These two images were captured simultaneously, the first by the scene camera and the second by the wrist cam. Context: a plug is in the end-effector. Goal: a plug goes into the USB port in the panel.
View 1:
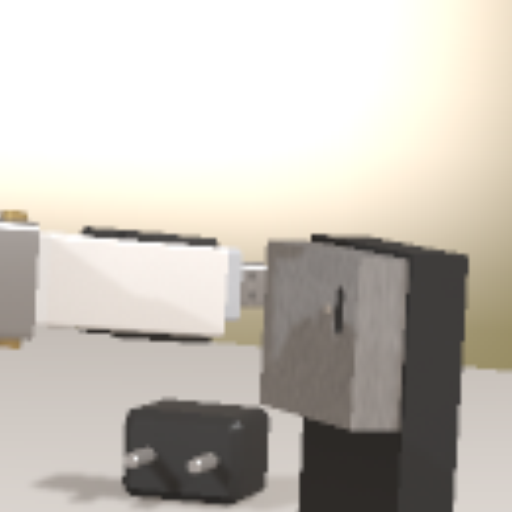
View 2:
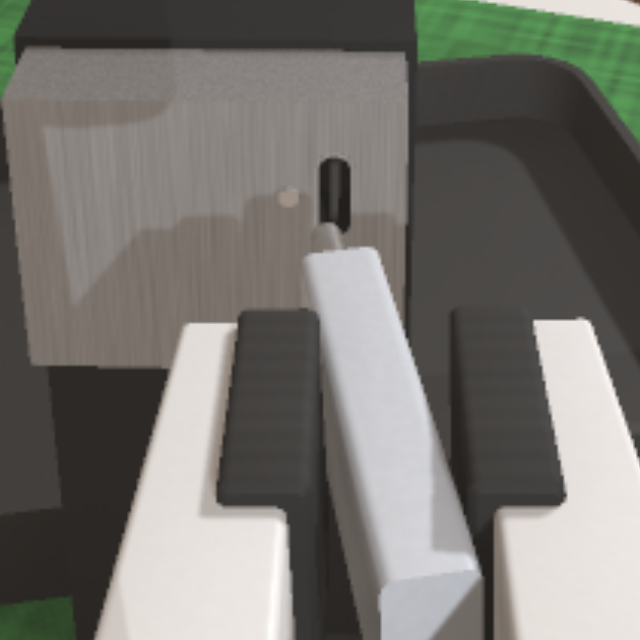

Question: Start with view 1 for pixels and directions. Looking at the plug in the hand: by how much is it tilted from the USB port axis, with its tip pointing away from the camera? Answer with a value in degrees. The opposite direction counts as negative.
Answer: 10
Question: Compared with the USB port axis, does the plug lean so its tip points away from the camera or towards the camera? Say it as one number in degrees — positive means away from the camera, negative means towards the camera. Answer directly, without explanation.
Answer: 10
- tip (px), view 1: (262, 285)
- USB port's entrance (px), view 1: (339, 310)
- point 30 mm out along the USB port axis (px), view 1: (194, 308)
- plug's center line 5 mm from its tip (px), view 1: (240, 284)
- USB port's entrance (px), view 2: (334, 196)
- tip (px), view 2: (326, 262)
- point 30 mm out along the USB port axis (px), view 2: (328, 421)
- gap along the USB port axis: 16.2 mm
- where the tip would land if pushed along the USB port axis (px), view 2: (330, 157)
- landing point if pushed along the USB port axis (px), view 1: (339, 286)
